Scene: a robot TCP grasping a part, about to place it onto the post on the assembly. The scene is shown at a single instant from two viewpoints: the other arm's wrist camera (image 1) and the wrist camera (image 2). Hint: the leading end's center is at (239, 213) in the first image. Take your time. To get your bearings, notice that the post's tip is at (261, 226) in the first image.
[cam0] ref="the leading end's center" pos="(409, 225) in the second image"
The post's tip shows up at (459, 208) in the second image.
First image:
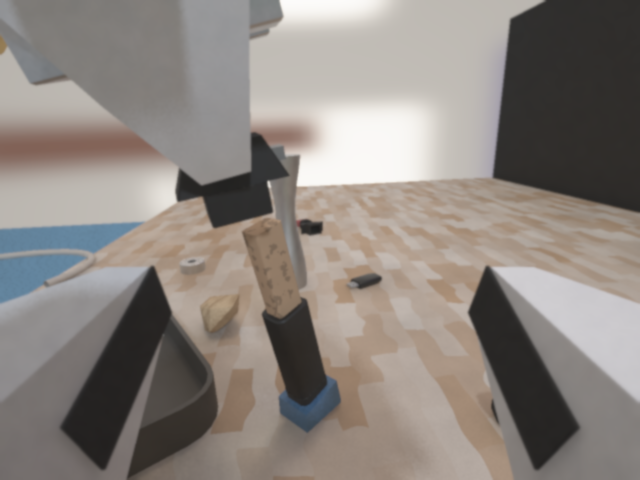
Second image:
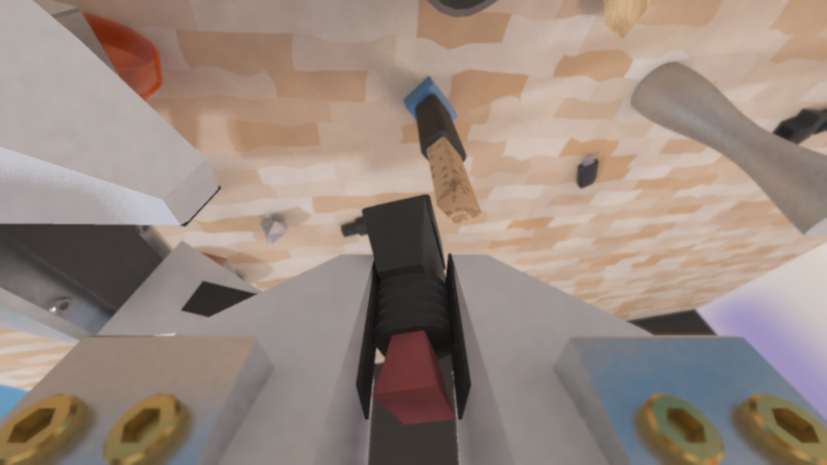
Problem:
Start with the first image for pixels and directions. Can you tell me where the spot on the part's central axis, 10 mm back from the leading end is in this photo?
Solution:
(232, 182)
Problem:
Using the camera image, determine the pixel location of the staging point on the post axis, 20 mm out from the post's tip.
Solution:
(246, 172)
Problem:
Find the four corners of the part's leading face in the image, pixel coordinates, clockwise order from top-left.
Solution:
(206, 213), (262, 200), (274, 213), (213, 229)
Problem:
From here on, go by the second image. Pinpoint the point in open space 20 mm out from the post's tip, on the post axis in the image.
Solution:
(472, 255)
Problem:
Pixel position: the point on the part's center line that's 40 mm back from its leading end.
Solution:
(417, 393)
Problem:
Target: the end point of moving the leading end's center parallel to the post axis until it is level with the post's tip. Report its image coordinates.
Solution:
(407, 199)
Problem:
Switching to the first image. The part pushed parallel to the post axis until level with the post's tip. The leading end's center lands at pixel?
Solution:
(250, 247)
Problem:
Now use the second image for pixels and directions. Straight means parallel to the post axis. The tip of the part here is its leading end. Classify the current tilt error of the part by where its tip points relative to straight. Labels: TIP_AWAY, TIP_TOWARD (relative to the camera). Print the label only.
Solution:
TIP_TOWARD
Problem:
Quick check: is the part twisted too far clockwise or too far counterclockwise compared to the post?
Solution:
clockwise
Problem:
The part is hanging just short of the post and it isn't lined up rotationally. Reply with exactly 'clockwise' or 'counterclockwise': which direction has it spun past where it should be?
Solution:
clockwise
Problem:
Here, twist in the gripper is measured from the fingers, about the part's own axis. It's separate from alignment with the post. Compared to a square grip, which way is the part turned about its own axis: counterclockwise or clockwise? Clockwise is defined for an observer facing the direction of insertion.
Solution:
Counterclockwise
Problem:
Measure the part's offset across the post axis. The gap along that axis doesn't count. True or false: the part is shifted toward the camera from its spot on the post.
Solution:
True
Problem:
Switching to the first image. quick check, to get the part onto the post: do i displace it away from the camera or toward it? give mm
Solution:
away from the camera, 15.1 mm
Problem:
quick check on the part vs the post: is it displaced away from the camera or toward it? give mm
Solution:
toward the camera, 15.1 mm
